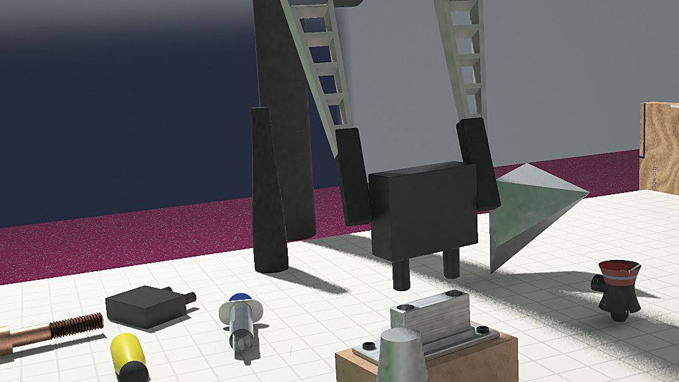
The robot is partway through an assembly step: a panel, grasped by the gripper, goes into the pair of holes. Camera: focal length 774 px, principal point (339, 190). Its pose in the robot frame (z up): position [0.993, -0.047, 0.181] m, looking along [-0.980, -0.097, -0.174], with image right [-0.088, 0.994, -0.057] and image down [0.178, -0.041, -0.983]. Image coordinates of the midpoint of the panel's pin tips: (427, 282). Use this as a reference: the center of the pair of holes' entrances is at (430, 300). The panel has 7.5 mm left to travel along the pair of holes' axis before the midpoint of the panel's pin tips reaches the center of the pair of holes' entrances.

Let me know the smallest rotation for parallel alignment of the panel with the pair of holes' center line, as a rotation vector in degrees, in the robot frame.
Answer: [0, 0, 0]
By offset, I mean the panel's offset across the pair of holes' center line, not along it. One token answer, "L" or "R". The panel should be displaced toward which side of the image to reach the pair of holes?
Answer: R
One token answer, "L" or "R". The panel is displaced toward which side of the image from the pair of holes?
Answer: L
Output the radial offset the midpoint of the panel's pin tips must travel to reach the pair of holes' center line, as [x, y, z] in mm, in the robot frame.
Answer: [2.0, 1.0, 0.0]
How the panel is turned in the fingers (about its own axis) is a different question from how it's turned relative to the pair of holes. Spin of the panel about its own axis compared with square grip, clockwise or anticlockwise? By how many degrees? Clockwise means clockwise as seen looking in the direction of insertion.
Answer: Anticlockwise, 16°
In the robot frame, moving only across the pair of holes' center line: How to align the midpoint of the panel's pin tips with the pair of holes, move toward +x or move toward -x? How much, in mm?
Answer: +x, 2.0 mm
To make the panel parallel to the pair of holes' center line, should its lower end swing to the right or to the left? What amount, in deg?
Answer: 0°
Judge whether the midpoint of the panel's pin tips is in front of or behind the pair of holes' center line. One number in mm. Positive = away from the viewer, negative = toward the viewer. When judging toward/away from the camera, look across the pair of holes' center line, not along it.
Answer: 2.0
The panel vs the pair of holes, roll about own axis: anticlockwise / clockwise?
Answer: Clockwise
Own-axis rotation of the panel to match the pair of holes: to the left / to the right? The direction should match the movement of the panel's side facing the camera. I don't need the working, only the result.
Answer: Right
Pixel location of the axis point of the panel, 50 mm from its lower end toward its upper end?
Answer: (423, 172)
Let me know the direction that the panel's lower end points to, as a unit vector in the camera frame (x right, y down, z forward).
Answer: [0.06, 0.98, 0.17]
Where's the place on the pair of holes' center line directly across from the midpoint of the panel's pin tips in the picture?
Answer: (429, 284)
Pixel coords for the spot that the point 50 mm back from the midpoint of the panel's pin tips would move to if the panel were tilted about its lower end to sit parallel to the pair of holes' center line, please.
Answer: (423, 172)
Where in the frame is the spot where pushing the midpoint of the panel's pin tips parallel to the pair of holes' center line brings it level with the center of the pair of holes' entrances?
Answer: (427, 299)
